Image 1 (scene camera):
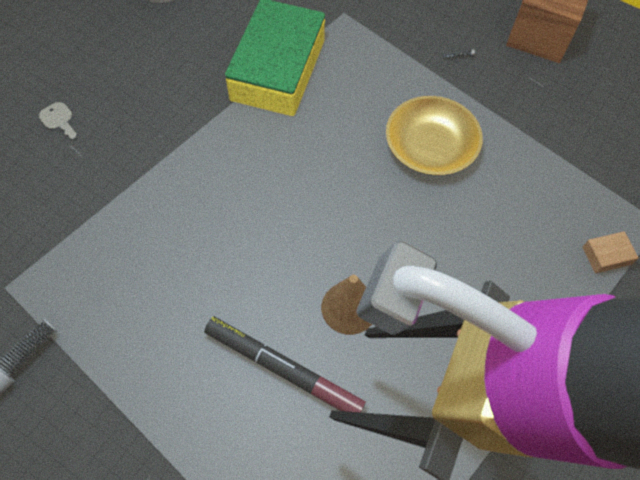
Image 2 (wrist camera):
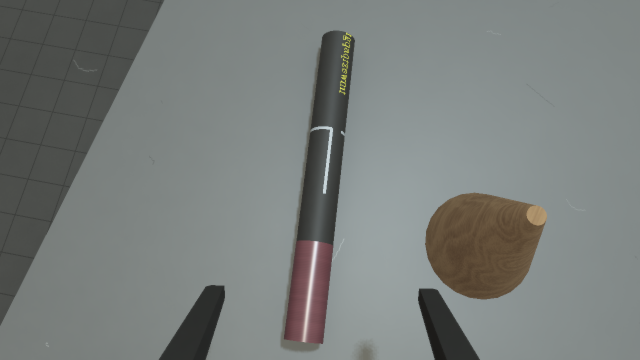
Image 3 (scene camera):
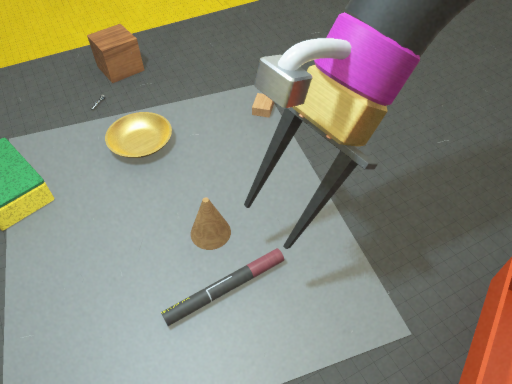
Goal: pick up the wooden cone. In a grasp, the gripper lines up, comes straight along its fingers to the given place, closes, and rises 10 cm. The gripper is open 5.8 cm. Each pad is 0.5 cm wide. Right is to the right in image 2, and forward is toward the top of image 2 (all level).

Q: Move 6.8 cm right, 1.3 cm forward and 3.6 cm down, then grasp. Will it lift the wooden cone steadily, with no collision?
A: No

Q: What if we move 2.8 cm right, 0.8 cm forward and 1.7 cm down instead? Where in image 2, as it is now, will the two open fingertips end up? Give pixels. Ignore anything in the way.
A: (317, 270) and (490, 273)

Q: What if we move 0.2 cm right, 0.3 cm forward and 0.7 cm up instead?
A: (227, 277) and (428, 280)

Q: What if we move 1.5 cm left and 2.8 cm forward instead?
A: (180, 199) and (364, 201)

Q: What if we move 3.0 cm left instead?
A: (125, 291) and (318, 294)

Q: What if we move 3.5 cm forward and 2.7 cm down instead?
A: (243, 200) and (399, 202)

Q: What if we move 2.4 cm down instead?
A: (237, 295) and (405, 297)

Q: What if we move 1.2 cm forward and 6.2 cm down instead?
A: (253, 272) and (389, 274)
